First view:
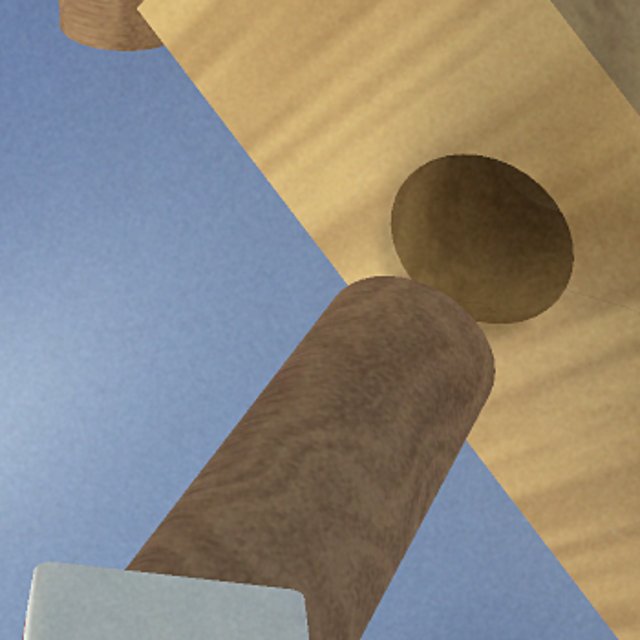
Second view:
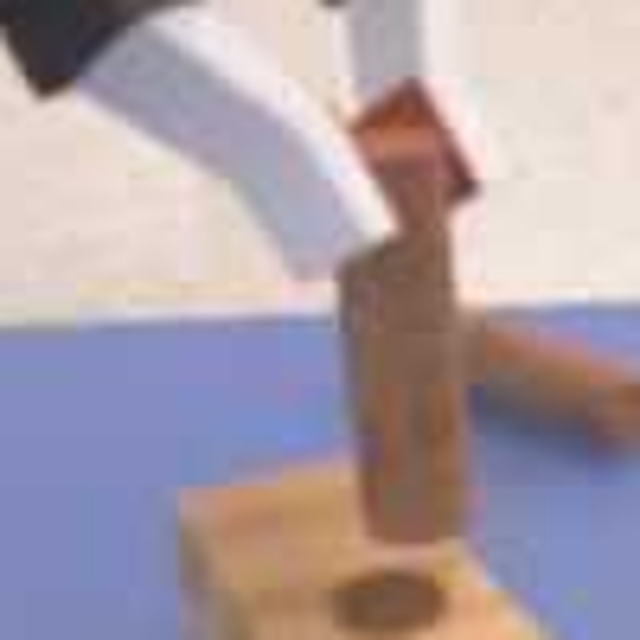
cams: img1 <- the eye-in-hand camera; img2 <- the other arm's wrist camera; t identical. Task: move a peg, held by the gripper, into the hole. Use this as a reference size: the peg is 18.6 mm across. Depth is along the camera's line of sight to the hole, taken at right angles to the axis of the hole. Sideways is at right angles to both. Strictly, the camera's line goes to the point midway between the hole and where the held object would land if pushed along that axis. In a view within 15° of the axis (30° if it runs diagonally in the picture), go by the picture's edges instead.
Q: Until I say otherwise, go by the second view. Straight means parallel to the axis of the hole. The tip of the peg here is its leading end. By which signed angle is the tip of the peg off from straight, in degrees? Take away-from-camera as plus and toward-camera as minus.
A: -4°
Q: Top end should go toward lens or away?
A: toward
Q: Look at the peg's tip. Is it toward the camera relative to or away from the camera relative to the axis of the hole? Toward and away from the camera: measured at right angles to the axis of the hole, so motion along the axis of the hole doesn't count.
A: away
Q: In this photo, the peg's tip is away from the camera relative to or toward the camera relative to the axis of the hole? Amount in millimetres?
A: 7.1 mm away
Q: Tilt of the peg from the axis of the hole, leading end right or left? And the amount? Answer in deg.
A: 3° right
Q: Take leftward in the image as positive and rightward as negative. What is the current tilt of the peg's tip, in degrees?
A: -3°
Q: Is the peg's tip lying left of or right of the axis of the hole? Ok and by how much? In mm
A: 5.9 mm right
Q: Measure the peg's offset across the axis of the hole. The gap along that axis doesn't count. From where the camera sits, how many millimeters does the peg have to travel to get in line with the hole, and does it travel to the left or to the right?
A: 5.9 mm, to the left
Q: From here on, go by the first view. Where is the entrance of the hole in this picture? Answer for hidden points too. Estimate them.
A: (477, 241)
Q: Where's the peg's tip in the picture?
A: (406, 351)
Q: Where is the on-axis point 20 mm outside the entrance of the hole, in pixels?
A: (394, 334)
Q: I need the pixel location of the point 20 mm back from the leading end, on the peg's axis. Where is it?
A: (327, 474)
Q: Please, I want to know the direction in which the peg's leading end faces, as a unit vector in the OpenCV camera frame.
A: [0.53, -0.50, 0.69]
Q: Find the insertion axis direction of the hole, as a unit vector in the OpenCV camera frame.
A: [0.60, -0.43, 0.68]
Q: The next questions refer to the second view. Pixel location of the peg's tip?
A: (420, 521)
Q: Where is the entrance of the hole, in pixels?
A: (387, 602)
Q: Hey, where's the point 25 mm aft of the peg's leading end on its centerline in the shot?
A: (405, 376)
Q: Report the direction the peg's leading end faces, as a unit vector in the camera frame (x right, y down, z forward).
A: [0.10, 0.93, 0.35]
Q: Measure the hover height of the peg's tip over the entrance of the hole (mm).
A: 10.6
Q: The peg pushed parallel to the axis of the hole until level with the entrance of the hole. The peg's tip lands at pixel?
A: (422, 577)
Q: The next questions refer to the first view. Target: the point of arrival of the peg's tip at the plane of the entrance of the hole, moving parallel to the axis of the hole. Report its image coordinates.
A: (447, 303)
